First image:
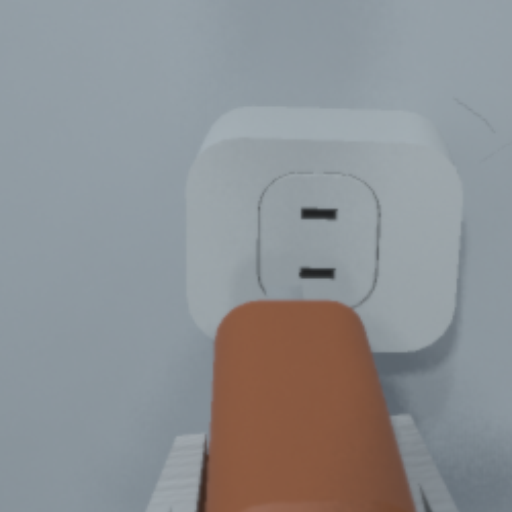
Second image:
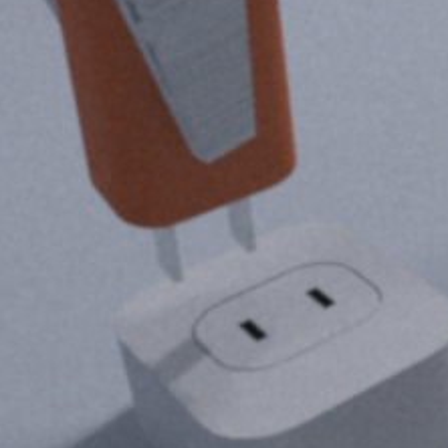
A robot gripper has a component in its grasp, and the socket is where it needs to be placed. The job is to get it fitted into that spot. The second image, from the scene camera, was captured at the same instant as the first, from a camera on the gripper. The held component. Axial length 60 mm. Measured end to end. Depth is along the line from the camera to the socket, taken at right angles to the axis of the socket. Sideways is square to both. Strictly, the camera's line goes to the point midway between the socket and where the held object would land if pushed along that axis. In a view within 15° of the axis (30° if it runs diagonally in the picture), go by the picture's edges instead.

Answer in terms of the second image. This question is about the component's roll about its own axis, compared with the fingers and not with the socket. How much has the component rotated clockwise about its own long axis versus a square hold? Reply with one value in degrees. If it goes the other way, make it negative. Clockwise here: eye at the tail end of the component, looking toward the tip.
+7

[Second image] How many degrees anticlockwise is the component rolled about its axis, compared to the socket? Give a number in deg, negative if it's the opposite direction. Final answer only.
-2

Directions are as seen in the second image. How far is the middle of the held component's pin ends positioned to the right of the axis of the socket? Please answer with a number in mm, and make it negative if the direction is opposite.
-10.5

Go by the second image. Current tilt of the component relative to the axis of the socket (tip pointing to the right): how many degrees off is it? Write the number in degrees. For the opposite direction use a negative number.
-3

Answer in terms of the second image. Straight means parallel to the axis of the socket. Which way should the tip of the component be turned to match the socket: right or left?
Right

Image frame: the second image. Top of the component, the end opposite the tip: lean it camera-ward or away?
Away
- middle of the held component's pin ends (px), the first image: [282, 320]
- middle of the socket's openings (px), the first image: [318, 243]
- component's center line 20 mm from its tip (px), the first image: [289, 389]
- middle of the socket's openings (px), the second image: [287, 313]
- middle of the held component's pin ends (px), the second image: [208, 258]
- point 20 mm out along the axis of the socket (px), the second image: [266, 212]
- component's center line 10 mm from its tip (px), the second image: [200, 209]
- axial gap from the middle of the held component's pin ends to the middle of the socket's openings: 12.6 mm
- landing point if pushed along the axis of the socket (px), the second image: [222, 322]
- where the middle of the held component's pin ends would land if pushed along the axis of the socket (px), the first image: [286, 284]
